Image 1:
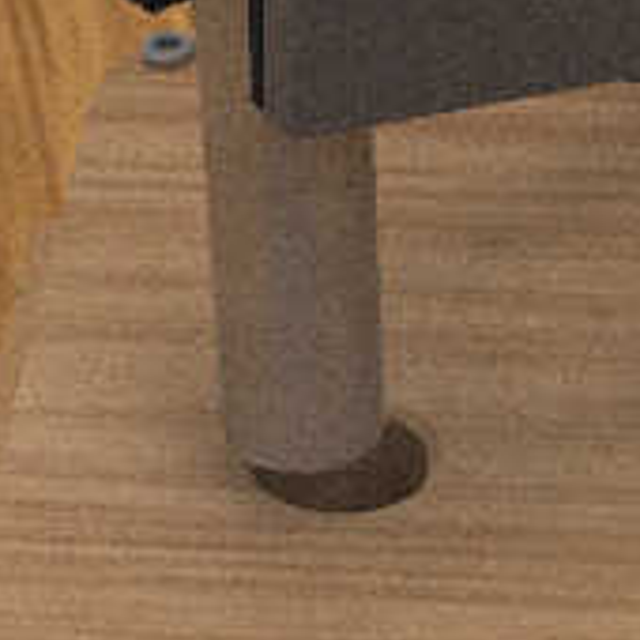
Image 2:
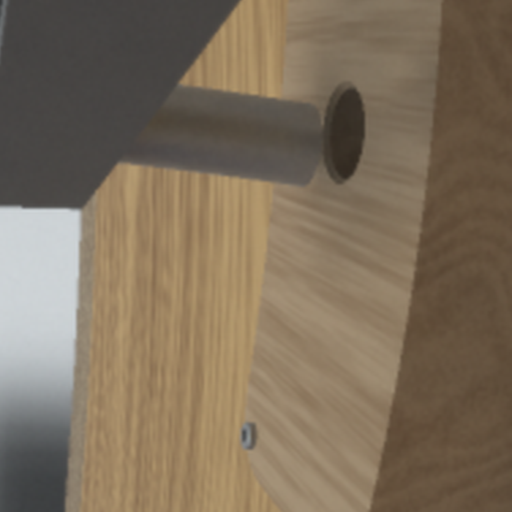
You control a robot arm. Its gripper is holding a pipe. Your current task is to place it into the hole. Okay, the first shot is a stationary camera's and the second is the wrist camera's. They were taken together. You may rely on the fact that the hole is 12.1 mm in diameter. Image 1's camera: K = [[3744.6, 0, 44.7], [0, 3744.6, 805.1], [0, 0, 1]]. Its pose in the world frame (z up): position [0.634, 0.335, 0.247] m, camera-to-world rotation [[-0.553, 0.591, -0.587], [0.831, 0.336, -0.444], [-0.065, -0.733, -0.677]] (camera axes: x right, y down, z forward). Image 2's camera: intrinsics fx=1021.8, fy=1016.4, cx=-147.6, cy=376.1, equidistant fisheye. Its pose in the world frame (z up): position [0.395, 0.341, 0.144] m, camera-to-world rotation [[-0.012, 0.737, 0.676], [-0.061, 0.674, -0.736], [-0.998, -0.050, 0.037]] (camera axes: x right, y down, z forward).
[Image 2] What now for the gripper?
Shift the pipe 2.3 mm toward the top of the picture and 2.6 mm nearer to the camera. Then slide it straight in.
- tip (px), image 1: (303, 425)
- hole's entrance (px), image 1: (343, 453)
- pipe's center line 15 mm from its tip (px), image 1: (293, 240)
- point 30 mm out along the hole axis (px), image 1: (338, 85)
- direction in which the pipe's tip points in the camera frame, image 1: [0.09, 0.76, 0.65]
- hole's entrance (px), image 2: (342, 132)
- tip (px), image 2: (306, 145)
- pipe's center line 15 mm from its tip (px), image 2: (200, 130)
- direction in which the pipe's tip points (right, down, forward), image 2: [0.99, 0.09, -0.06]
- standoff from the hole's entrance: 4.1 mm
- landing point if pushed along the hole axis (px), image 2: (333, 148)
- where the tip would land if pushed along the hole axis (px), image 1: (304, 472)
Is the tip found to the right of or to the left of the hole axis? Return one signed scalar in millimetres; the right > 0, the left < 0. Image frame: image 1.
-2.7
